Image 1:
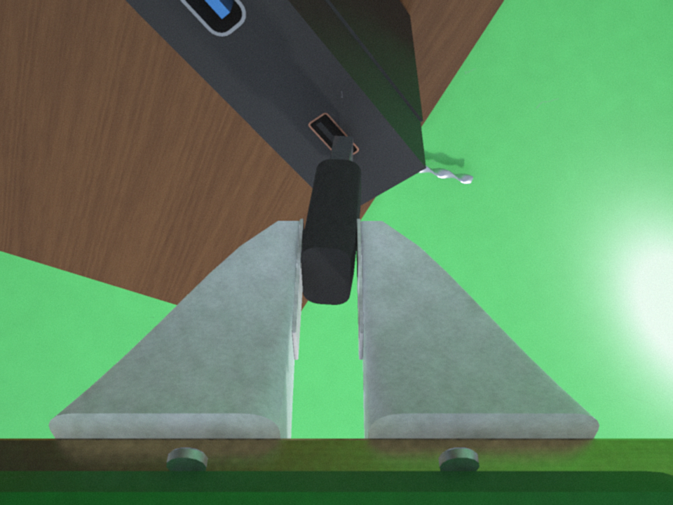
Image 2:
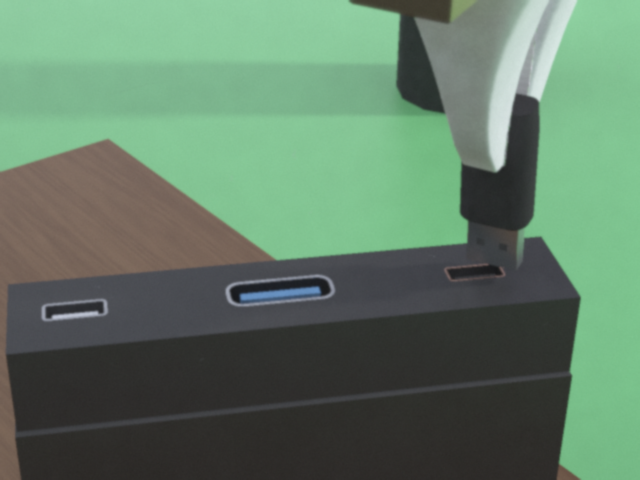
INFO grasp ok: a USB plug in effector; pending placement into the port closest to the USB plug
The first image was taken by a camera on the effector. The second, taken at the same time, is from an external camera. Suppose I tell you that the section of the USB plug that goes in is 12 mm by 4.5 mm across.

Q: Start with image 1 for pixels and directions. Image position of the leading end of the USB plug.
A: [343, 157]

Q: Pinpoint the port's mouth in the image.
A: [334, 137]

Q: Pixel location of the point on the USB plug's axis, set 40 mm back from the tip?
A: [326, 276]

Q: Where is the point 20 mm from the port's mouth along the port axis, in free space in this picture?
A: [330, 190]

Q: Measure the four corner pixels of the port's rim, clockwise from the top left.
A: [309, 124], [325, 113], [358, 149], [341, 160]

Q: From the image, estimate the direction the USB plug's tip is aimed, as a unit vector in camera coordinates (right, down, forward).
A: [0.08, -0.67, 0.74]

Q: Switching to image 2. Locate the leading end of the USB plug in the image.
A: [494, 260]

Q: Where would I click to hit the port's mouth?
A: [474, 272]

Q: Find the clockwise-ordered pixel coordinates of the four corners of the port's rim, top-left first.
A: [445, 268], [497, 264], [504, 275], [451, 280]

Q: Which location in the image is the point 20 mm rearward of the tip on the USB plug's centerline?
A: [498, 184]

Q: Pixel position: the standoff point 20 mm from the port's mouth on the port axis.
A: [482, 195]

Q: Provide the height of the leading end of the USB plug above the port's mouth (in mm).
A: 3.0 mm

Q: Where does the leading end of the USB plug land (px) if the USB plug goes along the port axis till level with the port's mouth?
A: [493, 271]

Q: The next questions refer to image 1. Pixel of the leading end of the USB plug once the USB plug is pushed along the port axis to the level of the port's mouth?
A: [343, 150]

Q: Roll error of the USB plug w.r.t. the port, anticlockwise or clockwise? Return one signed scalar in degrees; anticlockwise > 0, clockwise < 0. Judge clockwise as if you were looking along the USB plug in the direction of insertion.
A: -37.6

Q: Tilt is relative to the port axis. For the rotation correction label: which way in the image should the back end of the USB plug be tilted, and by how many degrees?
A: Right, 3.3°

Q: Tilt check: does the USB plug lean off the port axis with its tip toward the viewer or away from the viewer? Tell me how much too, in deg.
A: Away, 1.5 deg

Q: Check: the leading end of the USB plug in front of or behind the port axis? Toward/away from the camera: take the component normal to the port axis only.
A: Behind

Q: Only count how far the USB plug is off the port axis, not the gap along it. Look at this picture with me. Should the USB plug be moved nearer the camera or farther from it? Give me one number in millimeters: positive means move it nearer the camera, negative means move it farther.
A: +3.5 mm

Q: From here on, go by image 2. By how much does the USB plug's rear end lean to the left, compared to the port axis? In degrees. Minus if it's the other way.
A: 2.5

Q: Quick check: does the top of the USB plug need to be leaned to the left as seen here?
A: No.
